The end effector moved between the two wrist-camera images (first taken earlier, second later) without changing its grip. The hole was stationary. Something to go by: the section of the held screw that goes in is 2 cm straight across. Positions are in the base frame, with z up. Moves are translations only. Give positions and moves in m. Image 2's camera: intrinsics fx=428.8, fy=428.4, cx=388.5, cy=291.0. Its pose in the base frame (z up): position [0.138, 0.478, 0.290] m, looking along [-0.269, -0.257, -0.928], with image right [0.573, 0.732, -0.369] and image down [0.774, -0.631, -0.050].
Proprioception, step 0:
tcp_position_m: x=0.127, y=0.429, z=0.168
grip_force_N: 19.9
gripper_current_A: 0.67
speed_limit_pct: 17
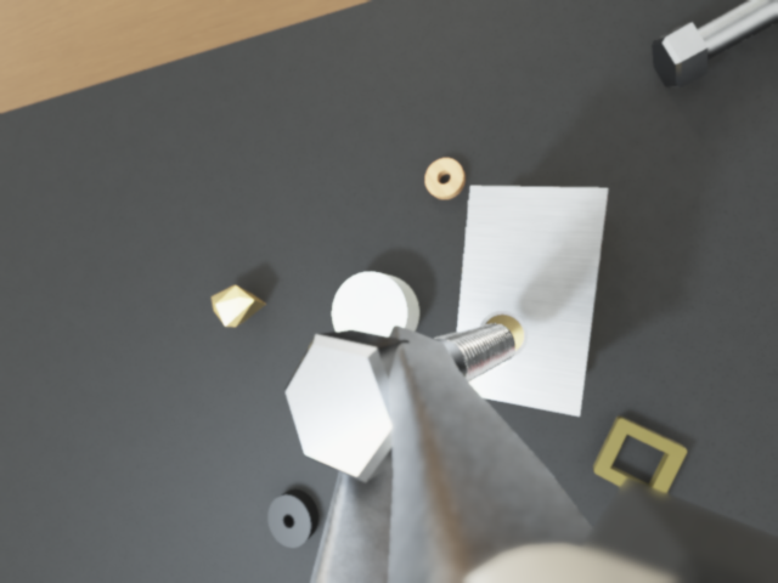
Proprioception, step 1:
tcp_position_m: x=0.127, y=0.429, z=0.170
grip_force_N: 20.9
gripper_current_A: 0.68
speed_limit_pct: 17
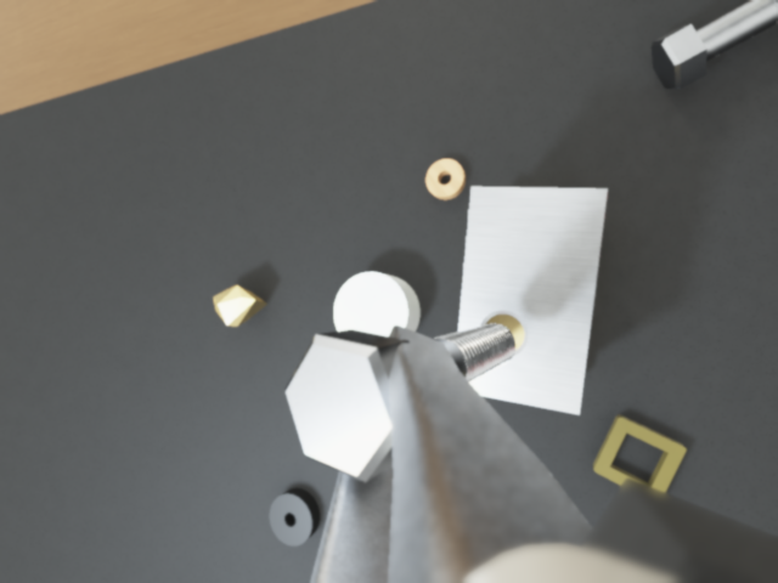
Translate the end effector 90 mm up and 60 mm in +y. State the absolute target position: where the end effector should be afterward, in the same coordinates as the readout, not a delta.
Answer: x=0.127, y=0.489, z=0.260
